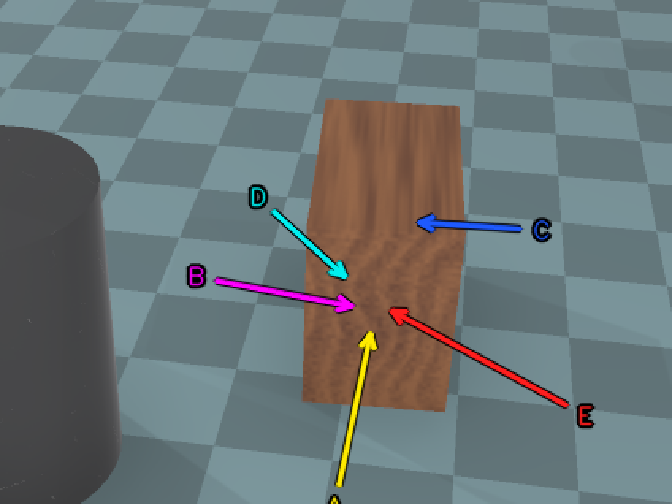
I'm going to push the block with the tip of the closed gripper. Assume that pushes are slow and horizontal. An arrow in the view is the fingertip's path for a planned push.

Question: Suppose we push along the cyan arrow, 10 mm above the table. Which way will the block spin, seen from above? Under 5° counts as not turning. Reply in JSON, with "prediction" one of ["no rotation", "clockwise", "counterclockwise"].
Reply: {"prediction": "clockwise"}
